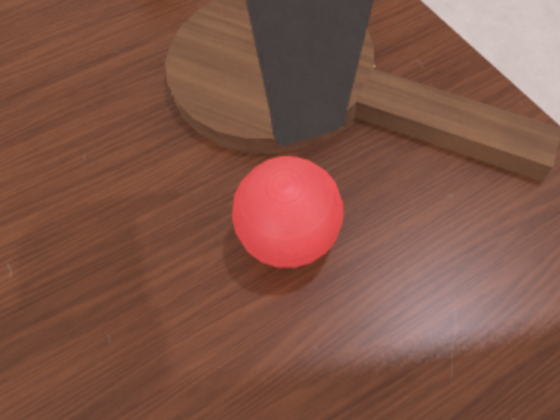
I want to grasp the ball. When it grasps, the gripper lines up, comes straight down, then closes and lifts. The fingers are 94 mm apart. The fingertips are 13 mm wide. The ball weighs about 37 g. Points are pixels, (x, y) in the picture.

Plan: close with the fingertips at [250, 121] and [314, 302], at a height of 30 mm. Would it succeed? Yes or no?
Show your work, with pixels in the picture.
Way in: clear.
The fingers overlap it by 19 mm from their tips.
Width at the pads: 46 mm
Once gripped, the pads press on it about 10° from head-on.
Weight: about 37 g
Center of mass: [288, 211], 3 mm horizontally from the middle of where it's gripped
The pads can hold that.
Answer: Yes
